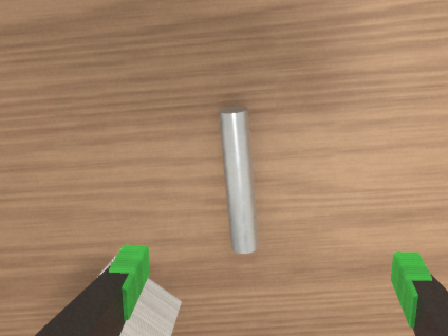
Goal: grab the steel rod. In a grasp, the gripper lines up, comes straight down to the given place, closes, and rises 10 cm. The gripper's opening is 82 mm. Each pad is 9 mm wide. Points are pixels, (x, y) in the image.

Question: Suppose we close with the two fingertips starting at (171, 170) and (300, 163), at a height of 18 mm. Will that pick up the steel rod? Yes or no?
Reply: No
